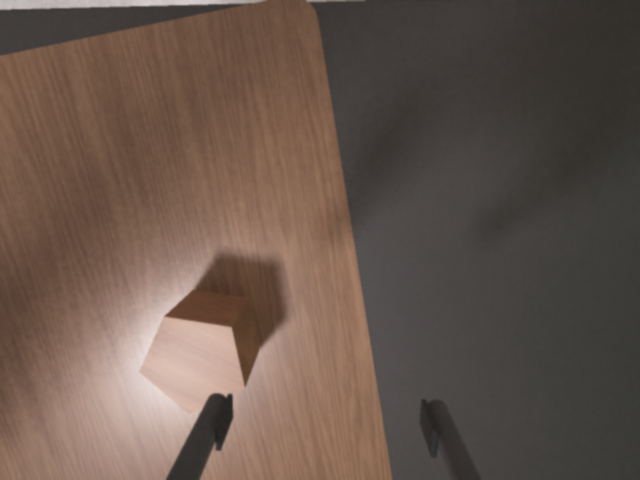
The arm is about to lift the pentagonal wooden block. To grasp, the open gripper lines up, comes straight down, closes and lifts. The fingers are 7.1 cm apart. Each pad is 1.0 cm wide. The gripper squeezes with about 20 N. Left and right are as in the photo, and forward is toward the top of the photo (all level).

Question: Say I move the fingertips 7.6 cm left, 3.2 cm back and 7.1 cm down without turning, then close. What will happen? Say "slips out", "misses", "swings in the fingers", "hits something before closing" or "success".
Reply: slips out

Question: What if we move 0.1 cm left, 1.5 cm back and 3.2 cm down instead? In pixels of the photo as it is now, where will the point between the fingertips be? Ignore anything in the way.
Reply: (325, 394)

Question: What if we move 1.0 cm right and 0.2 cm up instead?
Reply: (352, 411)

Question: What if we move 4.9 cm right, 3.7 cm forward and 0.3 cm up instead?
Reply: (467, 321)

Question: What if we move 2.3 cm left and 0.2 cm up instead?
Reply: (265, 409)
